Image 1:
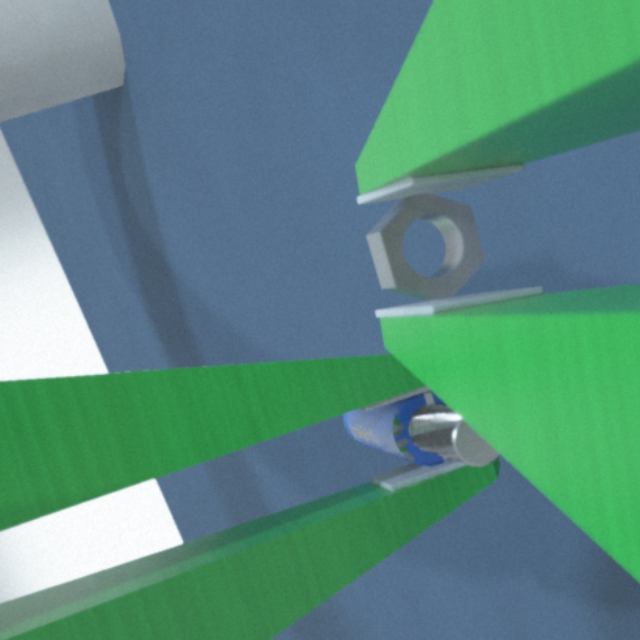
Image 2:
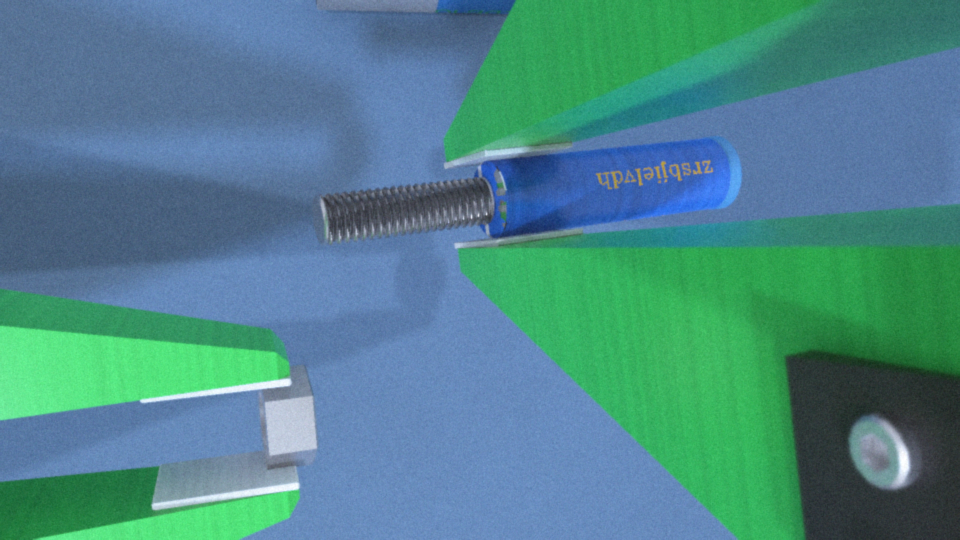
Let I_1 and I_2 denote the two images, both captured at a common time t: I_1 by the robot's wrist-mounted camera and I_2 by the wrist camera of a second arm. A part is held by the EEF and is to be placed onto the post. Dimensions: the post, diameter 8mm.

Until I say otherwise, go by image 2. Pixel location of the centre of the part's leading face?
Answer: (310, 414)
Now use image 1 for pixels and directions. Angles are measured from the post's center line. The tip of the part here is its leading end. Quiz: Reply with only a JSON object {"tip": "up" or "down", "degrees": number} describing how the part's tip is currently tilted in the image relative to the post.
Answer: {"tip": "up", "degrees": 2}
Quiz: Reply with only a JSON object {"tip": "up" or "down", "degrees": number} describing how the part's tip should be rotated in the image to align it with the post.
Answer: {"tip": "down", "degrees": 2}
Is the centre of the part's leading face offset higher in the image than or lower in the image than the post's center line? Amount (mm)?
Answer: Higher, 26.5 mm
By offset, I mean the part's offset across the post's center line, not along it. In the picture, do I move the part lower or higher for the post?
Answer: Move it lower in the picture.
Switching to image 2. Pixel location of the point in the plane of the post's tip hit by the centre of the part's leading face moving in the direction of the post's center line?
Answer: (347, 406)
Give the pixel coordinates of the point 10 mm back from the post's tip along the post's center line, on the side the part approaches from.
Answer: (250, 228)
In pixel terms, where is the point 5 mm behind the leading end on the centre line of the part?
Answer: (275, 419)
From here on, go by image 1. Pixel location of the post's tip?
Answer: (479, 438)
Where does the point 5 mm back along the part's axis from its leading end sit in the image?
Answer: (428, 246)
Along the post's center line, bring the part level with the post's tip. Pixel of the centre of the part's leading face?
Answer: (407, 253)
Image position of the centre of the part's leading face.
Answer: (417, 249)
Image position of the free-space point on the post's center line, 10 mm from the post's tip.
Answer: (501, 443)
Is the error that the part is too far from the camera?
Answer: No
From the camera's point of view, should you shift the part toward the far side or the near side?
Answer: The far side
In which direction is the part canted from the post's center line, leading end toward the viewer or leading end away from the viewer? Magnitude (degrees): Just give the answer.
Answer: Toward, 4°
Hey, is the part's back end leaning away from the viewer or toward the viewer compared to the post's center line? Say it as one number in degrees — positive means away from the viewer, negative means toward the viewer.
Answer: 4
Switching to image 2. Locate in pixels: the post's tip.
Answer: (318, 220)
